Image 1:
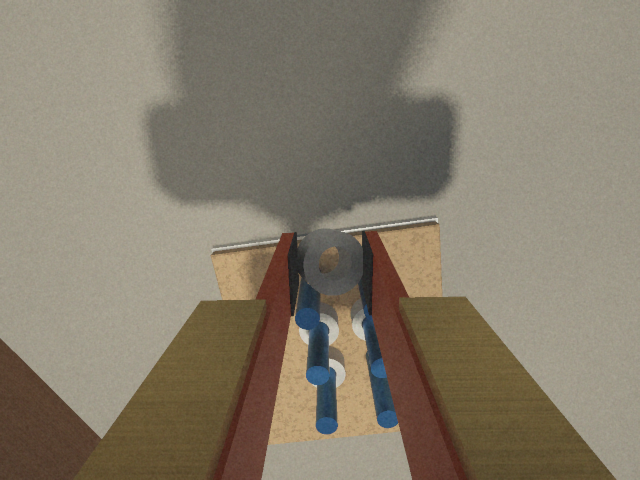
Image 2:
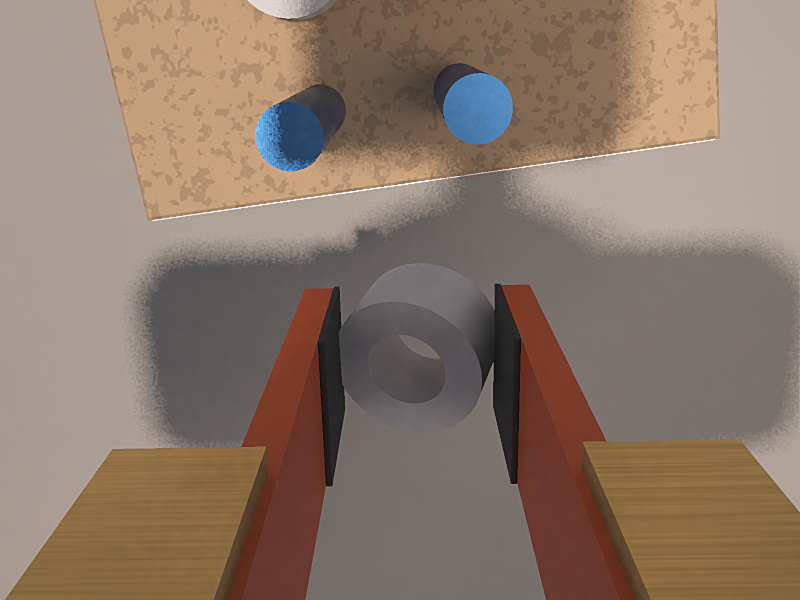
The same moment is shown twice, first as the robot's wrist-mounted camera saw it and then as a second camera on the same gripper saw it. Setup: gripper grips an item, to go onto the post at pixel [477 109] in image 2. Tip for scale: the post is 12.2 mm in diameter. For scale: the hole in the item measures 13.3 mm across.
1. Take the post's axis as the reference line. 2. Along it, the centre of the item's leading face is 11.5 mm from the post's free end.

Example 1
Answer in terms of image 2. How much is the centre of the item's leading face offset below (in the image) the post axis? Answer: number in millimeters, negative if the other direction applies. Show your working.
Leading end at [430, 326], post at [477, 109]
Gap along the axis ≈ 11.5 mm
Pushed straight on, it lands at [428, 306]
Its miss has a component of 196.6 px down in the image
Scale that way ≈ 5.39 px/mm
Offset = 196.6 / 5.39 = 36.5 mm
So: +36.5
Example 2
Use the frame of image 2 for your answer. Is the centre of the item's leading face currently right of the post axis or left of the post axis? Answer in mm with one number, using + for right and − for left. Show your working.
Leading end at [430, 326], post at [477, 109]
Gap along the axis ≈ 11.5 mm
Pushed straight on, it lands at [428, 306]
Its miss has a component of 45.0 px left
Scale that way ≈ 5.47 px/mm
Offset = 45.0 / 5.47 = 8.2 mm
So: -8.2
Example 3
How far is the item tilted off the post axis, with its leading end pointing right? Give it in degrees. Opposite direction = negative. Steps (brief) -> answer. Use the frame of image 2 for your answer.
Leading end at [430, 326]
10 mm back along its center line: [413, 356]
If it were straight, that would be at [431, 347]
The difference has a component of 18.3 px left
At about 6.04 px/mm, that's 18.3 / 6.04 = 3.0 mm
Its tail end leans asin(3.0 / 10) = 17° that way, so its leading end points right
So: +17
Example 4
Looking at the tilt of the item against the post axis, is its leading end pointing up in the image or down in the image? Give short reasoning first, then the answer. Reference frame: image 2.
Leading end at [430, 326]
10 mm back along its center line: [413, 356]
If it were straight, that would be at [431, 347]
The difference has a component of 11.2 px down in the image
At about 5.62 px/mm, that's 11.2 / 5.62 = 2.0 mm
Its tail end leans asin(2.0 / 10) = 12° that way, so its leading end points up in the image
So: up
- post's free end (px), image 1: [307, 319]
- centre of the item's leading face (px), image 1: [324, 257]
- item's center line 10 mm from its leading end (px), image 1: [332, 261]
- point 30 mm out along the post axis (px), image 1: [303, 358]
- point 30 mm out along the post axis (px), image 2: [495, 127]
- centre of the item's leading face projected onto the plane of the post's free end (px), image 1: [324, 248]
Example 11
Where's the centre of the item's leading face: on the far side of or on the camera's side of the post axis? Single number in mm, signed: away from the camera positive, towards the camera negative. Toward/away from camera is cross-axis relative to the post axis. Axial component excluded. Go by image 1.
-36.9
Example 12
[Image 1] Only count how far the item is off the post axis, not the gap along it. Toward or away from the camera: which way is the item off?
Toward the camera
